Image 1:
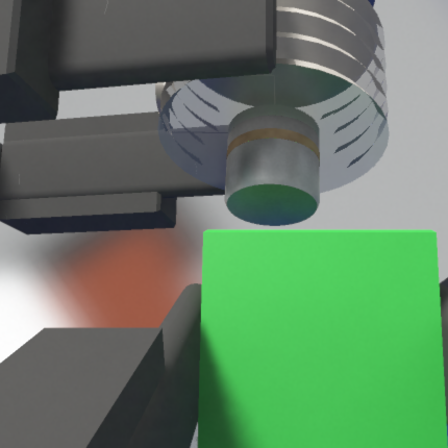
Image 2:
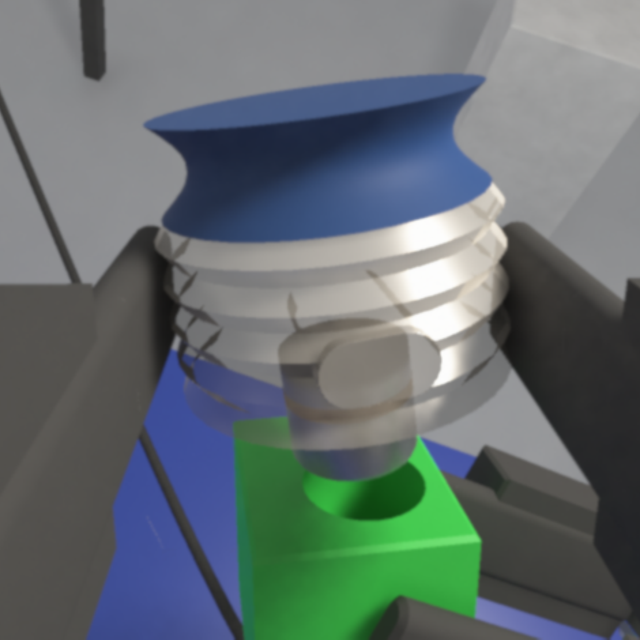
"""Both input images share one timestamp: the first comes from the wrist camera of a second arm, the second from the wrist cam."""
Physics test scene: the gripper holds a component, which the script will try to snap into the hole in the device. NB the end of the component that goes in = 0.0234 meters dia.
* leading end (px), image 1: (272, 206)
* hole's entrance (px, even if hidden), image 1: (295, 249)
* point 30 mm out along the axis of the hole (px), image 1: (295, 131)
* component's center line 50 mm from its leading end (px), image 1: (276, 41)
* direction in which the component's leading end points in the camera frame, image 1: [-0.02, 0.95, -0.30]
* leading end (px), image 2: (354, 445)
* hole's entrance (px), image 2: (363, 481)
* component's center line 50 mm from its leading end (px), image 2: (322, 184)
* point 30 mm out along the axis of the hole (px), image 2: (366, 342)
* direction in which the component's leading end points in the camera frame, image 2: [0.13, 0.95, 0.28]
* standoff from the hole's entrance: 11.9 mm
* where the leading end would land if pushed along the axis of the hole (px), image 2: (354, 500)
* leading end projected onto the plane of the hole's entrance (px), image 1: (271, 253)
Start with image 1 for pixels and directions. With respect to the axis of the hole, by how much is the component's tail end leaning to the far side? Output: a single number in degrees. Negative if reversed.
7
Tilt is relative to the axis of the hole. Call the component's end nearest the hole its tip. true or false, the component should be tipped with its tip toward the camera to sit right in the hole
false
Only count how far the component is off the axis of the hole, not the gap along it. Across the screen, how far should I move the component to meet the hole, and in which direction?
5.7 mm to the right
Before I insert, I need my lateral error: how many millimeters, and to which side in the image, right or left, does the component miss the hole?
5.7 mm, left
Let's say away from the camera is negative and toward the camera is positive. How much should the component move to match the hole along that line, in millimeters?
+3.3 mm
